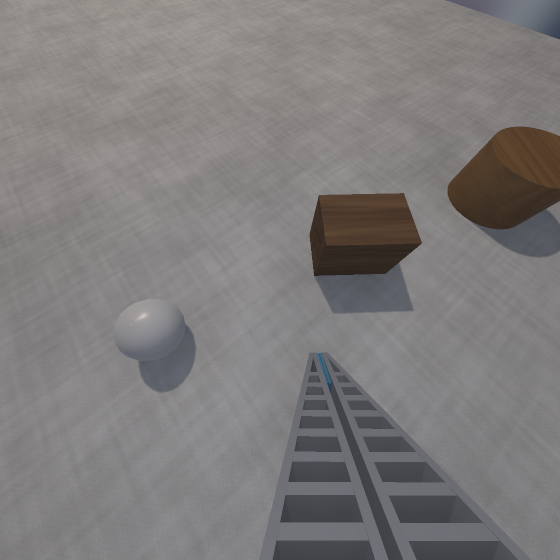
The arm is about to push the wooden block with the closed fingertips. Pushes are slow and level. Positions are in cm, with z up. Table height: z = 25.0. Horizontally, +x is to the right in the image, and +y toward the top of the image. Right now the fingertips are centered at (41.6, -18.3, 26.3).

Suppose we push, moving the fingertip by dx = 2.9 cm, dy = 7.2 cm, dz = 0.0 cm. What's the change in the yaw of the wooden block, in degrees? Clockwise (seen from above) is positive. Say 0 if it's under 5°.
0

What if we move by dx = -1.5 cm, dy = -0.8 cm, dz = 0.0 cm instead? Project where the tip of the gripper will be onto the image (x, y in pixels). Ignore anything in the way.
(293, 376)
